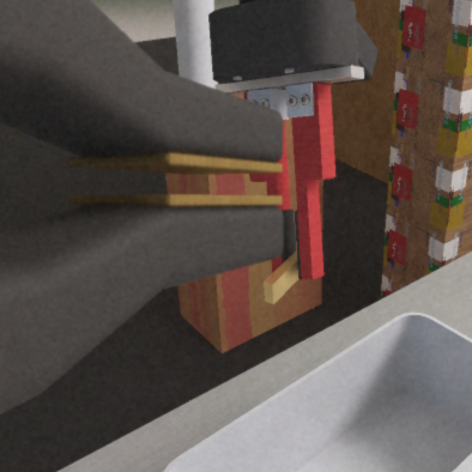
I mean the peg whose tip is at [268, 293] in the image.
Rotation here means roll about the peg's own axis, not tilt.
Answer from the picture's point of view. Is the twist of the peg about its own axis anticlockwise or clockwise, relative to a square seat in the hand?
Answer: Clockwise
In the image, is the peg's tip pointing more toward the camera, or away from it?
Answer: Toward
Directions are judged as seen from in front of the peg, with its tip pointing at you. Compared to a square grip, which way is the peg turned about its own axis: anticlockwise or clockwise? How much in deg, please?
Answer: Clockwise, 16.0 degrees
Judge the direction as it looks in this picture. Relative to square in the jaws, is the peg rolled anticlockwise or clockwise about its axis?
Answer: Clockwise
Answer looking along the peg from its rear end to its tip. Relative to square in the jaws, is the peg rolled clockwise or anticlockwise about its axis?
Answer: Anticlockwise
